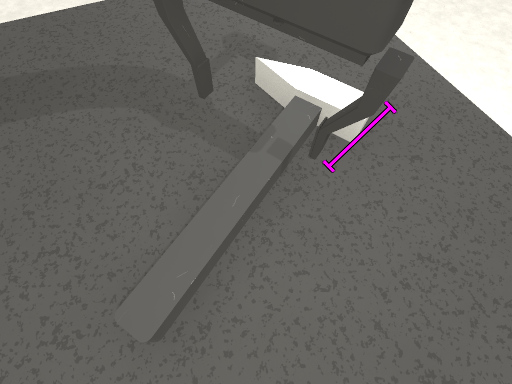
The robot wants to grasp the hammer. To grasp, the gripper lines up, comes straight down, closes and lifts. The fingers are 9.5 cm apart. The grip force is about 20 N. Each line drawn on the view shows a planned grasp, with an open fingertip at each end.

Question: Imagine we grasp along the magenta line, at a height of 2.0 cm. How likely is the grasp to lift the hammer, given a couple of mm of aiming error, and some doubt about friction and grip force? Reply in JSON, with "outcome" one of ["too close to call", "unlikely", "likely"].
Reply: {"outcome": "unlikely"}
